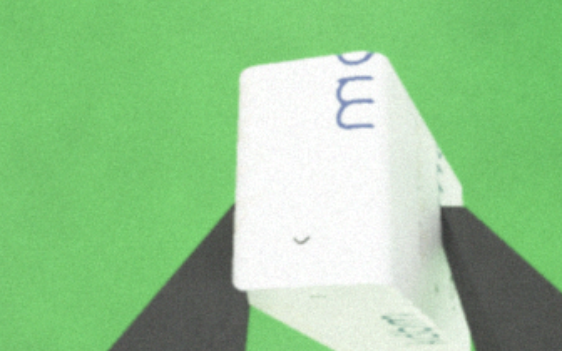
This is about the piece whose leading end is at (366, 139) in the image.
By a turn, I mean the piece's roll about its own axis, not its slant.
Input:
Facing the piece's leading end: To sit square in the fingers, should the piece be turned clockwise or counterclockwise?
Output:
Counterclockwise

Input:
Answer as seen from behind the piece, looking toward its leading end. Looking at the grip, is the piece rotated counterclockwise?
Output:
Yes
